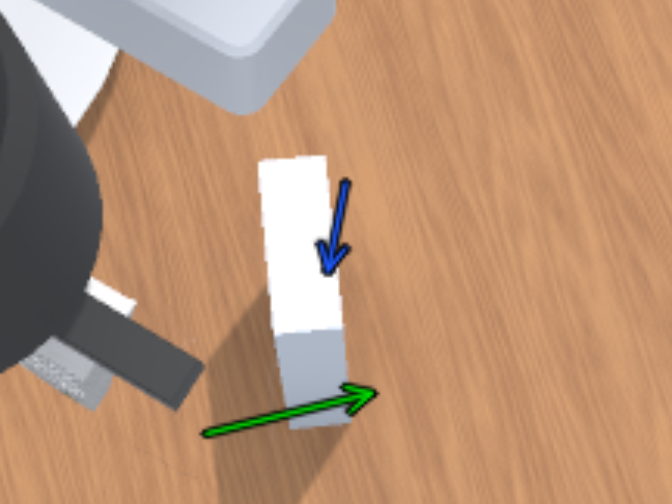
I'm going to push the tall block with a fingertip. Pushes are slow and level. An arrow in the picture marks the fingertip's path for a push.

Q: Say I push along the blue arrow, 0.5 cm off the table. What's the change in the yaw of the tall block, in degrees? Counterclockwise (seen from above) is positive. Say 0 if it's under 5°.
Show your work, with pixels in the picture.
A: The push goes from (345, 182) to (328, 270).
In the picture, it goes mostly down.
The center of mass is at (306, 298). Projected to the push's height, it's at (312, 341).
The push's line passes through the center of mass.
Pushing down, through the center of mass, slides it with almost no turn.
Answer: 0
